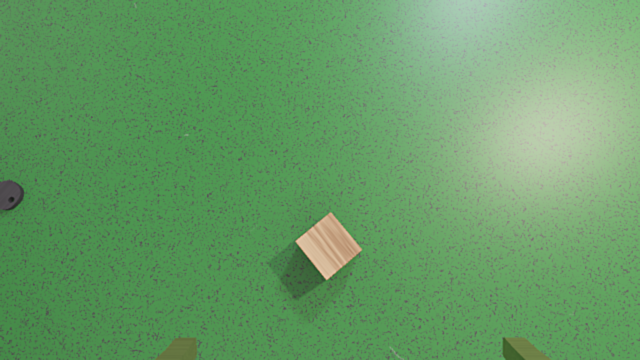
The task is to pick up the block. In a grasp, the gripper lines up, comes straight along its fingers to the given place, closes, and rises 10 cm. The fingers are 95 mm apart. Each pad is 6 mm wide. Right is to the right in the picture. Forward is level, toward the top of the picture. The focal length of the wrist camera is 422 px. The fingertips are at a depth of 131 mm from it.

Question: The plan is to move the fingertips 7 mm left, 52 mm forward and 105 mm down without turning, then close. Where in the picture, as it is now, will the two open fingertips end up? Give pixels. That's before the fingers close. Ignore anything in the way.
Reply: [245, 225] and [408, 224]

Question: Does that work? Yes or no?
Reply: No
